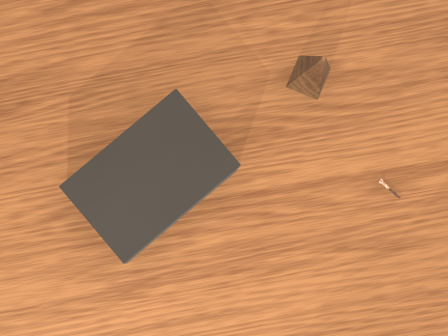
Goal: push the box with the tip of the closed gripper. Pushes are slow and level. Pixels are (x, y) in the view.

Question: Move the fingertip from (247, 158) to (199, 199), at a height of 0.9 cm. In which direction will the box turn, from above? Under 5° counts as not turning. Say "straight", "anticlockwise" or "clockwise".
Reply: clockwise
